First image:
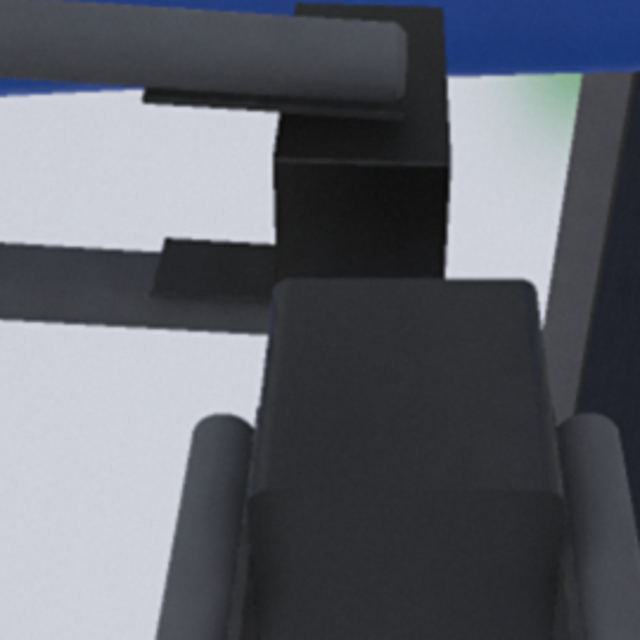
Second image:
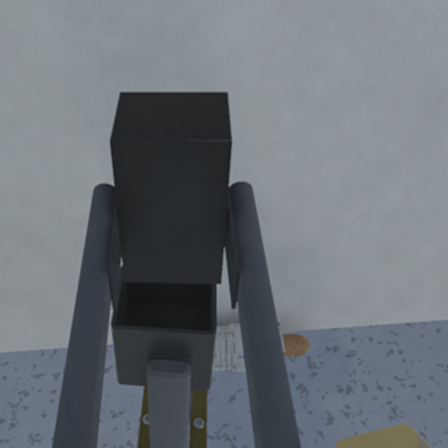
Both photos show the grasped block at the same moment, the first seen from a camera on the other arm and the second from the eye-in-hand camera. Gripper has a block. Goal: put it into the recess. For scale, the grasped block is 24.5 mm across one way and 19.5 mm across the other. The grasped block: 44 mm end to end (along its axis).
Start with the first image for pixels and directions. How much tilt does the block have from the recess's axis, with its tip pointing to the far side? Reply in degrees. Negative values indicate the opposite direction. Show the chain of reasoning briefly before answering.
Tip at [360, 258]
30 mm back along its center line: [366, 136]
If it were straight, that would be at [366, 133]
The difference has a component of 3.3 px to the far side
At about 6.96 px/mm, that's 3.3 / 6.96 = 0.5 mm
Its back end leans asin(0.5 / 30) = 1° that way, so its tip points to the near side
Answer: -1
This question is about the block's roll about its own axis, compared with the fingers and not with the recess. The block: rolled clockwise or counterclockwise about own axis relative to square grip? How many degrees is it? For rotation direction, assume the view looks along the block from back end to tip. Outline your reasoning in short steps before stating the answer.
Across its tip, its midline runs from [275, 256] to [446, 260]
Square in the fingers, that would run from [275, 253] to [446, 263]
So it's rolled about 2° clockwise
Answer: 2 degrees clockwise
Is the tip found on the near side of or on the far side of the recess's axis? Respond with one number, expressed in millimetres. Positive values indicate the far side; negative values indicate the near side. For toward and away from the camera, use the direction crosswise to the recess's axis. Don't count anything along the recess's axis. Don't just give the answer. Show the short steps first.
The first image: tip at [360, 258], recess at [405, 403]
The second image: tip at [173, 255], recess at [166, 296]
Let g be the gap along the axis, d the offset away from the first image's camera, and s the offset to the right in the first image
s ≈ -5.1 mm
In the first image it looks 16.5 mm out along the axis: 0.62 g - 0.78 d - 0.02 s = 16.5
In the second image it looks 2.1 mm across the axis (right is positive): -1.0 d + 0.05 s = 2.1
Solving: g = 23.5 mm, d = -2.4 mm
Answer: -2.4
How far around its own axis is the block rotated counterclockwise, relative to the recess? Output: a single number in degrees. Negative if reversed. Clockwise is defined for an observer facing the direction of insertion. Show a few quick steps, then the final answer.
Across its tip, its midline runs from [275, 256] to [446, 260]
Matched to the recess, that would run from [275, 258] to [446, 258]
So it's rolled about 2° counterclockwise
Answer: 2
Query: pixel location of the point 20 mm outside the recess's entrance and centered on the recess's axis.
[405, 293]
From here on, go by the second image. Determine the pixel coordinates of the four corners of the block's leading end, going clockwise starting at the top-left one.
[131, 229], [218, 231], [221, 285], [124, 282]
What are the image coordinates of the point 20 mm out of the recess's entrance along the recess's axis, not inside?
[165, 250]
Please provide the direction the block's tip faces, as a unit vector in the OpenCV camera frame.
[0.03, 0.75, 0.66]
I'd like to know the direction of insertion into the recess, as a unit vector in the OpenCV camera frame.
[0.02, 0.75, 0.66]
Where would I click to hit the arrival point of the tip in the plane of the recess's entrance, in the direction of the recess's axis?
[173, 310]
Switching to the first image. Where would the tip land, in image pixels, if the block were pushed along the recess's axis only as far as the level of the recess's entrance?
[355, 384]
